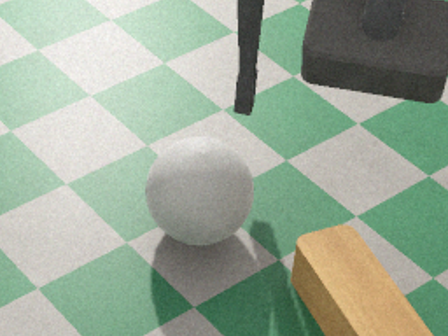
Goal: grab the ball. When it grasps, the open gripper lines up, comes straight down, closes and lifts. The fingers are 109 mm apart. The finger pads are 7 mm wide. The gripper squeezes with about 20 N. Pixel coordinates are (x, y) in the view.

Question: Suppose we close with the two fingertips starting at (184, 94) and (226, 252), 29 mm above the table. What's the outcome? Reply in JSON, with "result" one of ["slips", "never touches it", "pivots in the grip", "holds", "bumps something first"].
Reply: {"result": "holds"}
